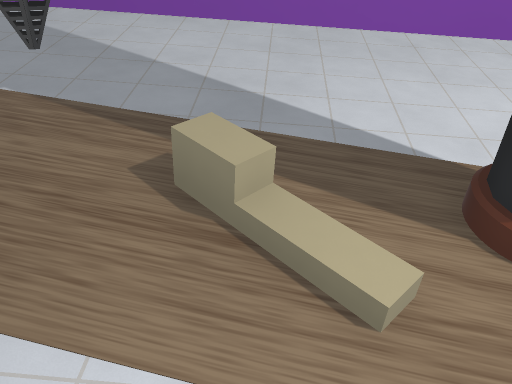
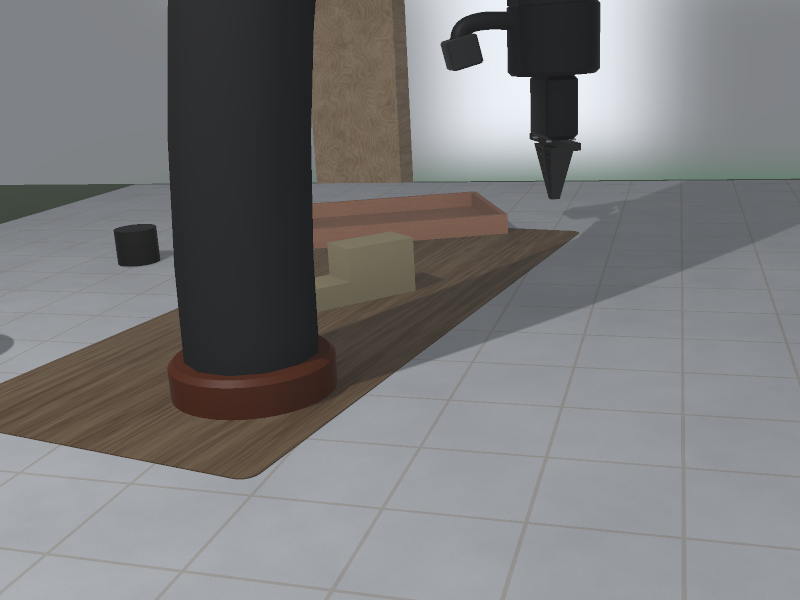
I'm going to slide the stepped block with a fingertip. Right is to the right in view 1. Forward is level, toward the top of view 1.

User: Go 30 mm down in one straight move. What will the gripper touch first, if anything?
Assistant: Nothing
